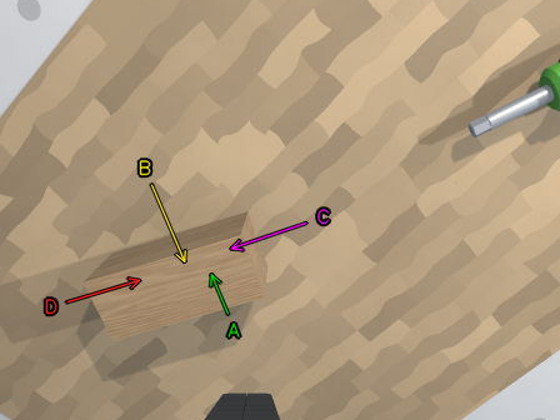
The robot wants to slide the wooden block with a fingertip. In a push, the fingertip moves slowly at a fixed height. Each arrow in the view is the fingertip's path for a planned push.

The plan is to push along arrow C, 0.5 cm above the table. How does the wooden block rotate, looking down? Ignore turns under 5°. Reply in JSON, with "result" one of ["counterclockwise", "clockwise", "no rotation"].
{"result": "no rotation"}
